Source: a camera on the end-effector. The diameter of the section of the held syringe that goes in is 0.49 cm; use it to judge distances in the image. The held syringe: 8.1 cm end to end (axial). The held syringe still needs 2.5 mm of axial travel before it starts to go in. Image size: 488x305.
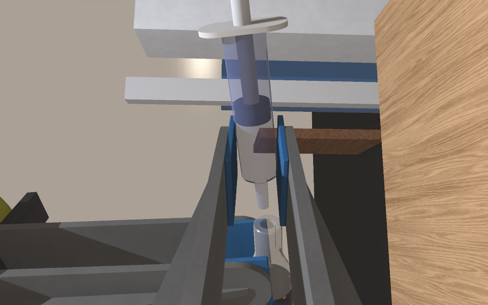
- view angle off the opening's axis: 49.1 degrees
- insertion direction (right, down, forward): [0.06, 0.86, 0.50]
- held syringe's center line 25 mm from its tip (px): (256, 148)
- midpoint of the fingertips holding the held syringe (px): (256, 145)
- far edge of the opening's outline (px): (267, 218)
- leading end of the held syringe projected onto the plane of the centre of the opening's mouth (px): (263, 211)
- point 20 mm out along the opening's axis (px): (266, 177)
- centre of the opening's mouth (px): (267, 223)
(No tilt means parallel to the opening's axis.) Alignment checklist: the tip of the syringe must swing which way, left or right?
left
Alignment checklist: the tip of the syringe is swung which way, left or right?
right
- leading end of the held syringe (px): (263, 206)
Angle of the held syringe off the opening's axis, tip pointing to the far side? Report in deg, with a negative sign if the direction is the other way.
-0.5
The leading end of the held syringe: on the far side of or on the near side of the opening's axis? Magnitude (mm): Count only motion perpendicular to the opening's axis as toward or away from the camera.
6.8 mm to the far side
